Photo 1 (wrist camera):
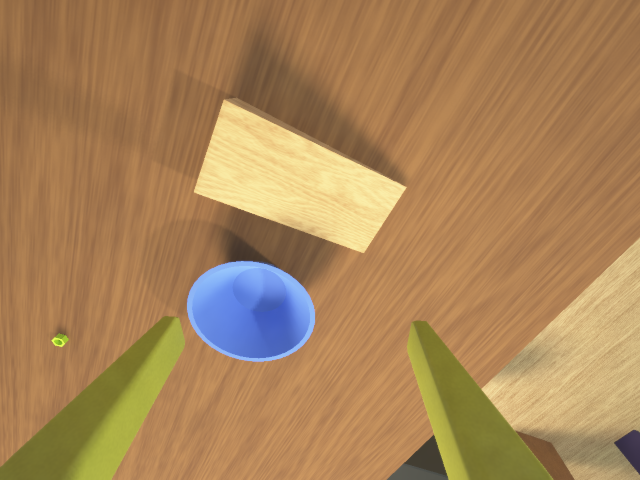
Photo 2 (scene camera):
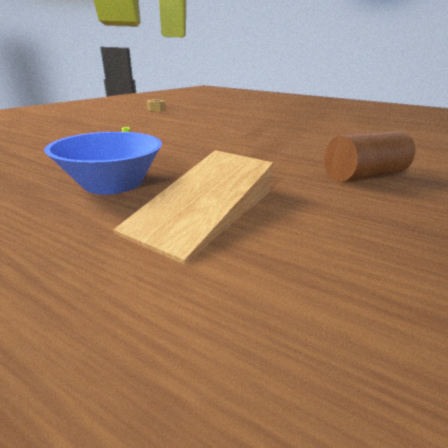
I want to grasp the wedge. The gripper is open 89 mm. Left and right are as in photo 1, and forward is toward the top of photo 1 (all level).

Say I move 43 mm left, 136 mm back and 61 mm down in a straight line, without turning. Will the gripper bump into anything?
No.
